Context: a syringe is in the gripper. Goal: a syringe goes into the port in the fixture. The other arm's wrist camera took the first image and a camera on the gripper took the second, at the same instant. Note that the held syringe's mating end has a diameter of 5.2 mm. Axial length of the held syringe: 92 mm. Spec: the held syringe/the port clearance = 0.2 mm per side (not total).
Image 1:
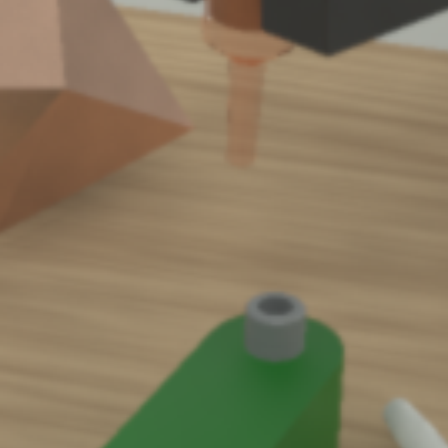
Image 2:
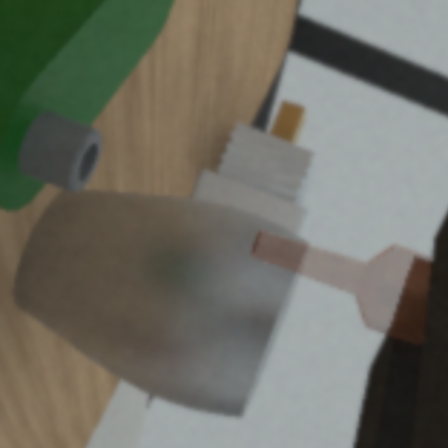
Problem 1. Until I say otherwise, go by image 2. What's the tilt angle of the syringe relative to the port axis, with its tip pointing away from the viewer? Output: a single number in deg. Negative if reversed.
3
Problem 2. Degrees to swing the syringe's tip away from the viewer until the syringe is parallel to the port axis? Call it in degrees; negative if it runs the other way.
-3
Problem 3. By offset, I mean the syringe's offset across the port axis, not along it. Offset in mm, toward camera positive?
-5 mm
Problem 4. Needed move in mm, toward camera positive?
5 mm
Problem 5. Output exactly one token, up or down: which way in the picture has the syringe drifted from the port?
down
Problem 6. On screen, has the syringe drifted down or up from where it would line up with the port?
Down
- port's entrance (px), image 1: (275, 306)
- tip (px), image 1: (240, 160)
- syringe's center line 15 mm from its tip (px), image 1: (247, 66)
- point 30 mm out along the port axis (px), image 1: (280, 129)
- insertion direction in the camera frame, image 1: [-0.04, 0.81, 0.59]
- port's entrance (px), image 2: (88, 162)
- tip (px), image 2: (256, 243)
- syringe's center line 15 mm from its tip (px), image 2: (352, 276)
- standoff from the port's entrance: 24 mm
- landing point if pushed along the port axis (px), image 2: (92, 182)
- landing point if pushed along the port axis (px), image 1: (238, 301)
